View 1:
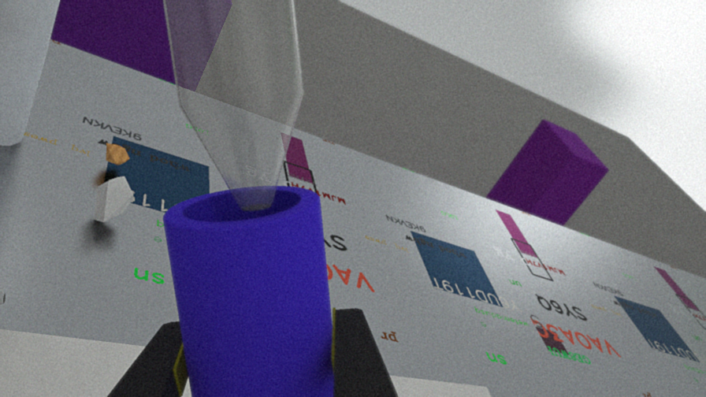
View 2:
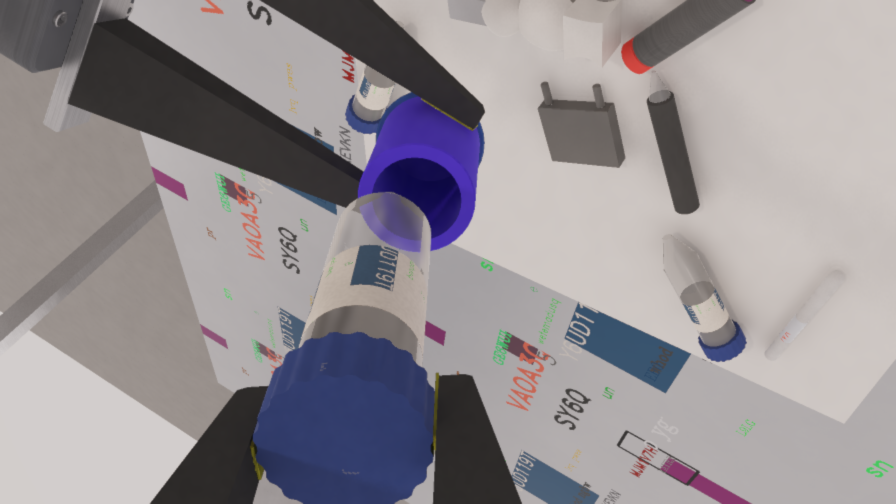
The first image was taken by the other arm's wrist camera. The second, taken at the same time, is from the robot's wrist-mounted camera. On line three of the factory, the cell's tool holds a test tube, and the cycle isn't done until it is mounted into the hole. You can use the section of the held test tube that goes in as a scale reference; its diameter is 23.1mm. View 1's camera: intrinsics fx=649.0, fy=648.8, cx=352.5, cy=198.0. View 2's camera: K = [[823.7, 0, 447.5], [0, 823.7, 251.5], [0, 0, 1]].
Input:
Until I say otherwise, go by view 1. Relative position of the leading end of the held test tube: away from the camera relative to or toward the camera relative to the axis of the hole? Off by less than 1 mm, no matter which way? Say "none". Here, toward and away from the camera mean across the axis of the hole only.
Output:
toward
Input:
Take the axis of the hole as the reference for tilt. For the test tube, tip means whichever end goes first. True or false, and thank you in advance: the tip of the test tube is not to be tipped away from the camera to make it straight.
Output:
False
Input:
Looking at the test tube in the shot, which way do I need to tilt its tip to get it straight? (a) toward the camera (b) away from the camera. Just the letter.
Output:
b
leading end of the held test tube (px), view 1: (256, 207)
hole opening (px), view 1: (242, 204)
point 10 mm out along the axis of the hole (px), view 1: (236, 155)
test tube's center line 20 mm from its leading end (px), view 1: (242, 103)
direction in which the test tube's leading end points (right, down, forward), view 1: [0.09, 0.97, 0.21]
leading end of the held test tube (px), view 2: (390, 202)
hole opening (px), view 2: (416, 200)
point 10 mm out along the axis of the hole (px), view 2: (412, 215)
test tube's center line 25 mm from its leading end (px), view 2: (382, 244)
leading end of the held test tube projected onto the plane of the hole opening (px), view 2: (390, 200)
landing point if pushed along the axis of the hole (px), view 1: (256, 210)
